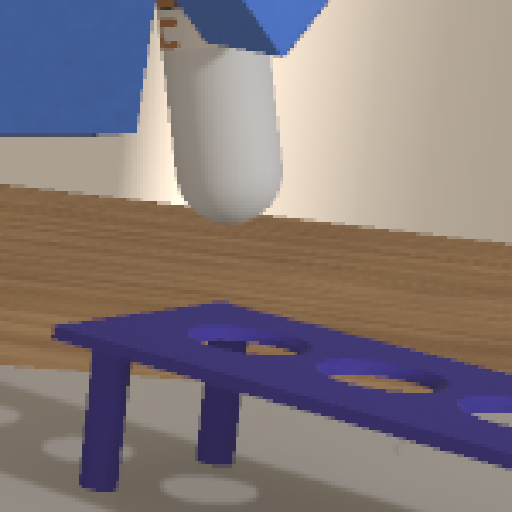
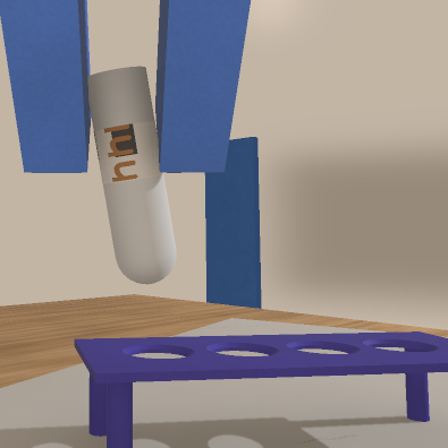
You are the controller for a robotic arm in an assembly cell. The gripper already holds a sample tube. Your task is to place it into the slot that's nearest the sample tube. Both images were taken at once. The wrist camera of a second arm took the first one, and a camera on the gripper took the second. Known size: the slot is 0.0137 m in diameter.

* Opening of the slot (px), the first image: [249, 340]
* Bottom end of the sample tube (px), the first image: [234, 222]
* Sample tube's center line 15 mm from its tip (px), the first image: [221, 104]
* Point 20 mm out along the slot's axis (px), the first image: [267, 185]
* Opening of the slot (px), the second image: [158, 351]
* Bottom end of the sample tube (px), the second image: [150, 282]
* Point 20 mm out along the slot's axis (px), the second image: [158, 258]
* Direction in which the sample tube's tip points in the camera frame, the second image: [0.17, 0.98, 0.04]
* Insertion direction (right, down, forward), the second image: [0.00, 1.00, -0.09]
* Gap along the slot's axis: 15 mm
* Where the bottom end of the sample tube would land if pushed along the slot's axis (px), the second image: [151, 353]
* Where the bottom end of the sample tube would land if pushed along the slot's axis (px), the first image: [221, 338]

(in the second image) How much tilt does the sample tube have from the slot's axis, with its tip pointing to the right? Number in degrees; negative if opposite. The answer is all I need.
9

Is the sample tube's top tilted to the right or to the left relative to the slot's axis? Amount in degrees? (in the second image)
9 degrees left

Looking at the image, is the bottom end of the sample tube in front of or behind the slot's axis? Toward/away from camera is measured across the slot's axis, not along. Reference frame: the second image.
In front

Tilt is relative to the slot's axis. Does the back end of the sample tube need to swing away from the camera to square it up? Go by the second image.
Yes
